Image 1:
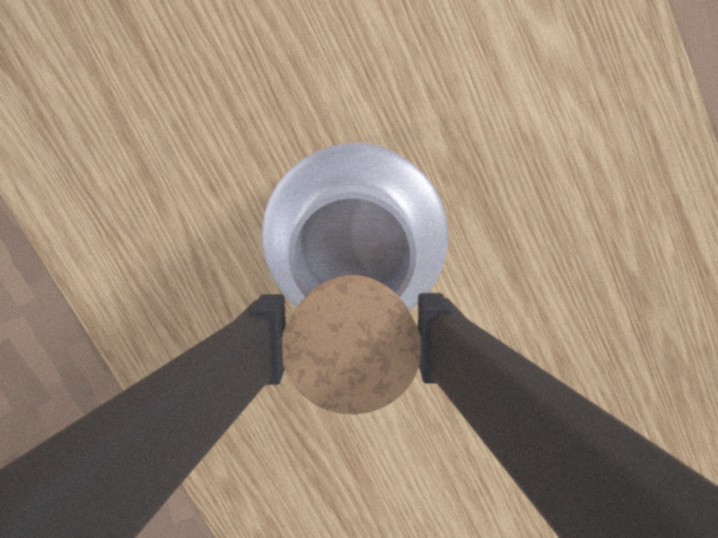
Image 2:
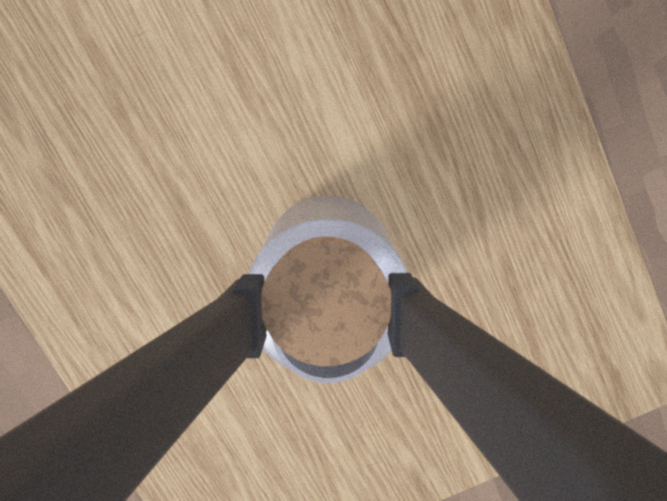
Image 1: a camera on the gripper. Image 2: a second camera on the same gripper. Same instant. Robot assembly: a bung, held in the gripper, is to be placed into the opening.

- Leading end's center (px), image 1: (352, 322)
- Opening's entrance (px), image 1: (352, 256)
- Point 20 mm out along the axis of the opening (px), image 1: (349, 272)
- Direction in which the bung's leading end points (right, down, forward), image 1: [0.00, -0.23, 0.97]
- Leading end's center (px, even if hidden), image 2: (327, 282)
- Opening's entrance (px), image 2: (328, 330)
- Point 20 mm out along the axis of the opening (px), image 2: (328, 356)
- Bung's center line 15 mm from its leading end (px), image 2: (326, 297)
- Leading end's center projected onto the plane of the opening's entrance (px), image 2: (327, 276)
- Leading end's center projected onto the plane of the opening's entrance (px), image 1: (353, 316)
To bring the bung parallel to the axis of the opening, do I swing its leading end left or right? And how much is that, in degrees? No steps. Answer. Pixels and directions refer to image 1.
1° right
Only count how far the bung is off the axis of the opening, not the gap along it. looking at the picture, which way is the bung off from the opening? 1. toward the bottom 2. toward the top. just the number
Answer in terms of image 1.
1
